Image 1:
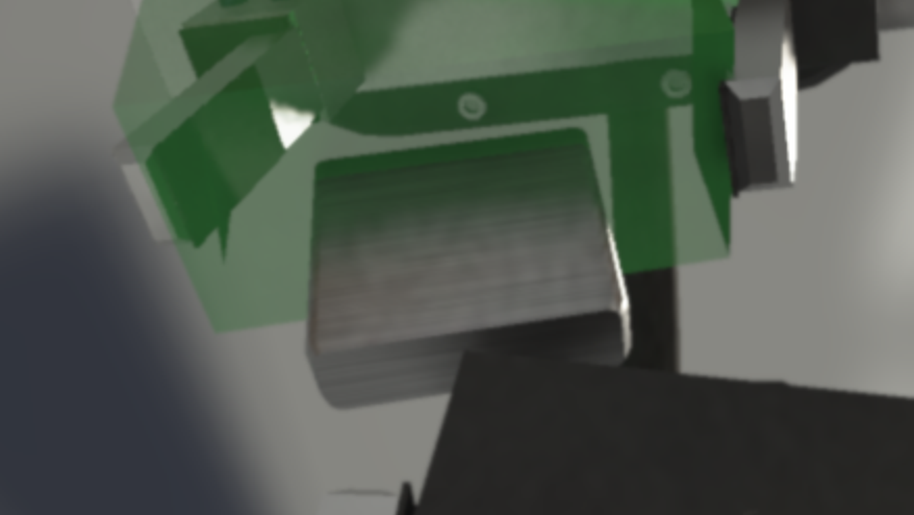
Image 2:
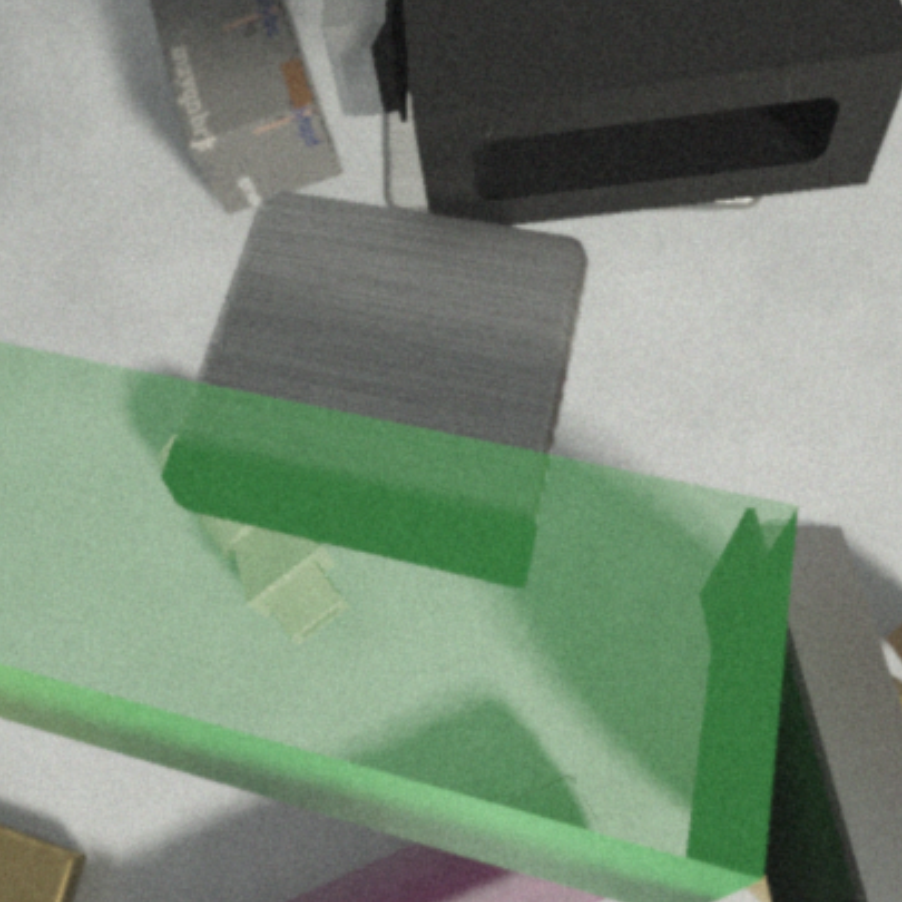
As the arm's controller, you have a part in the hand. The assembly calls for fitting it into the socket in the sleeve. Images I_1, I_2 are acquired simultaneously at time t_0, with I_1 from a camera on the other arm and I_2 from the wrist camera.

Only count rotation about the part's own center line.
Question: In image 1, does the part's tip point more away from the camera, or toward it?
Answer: Toward
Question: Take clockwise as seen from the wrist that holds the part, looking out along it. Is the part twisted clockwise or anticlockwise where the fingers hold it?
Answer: Anticlockwise
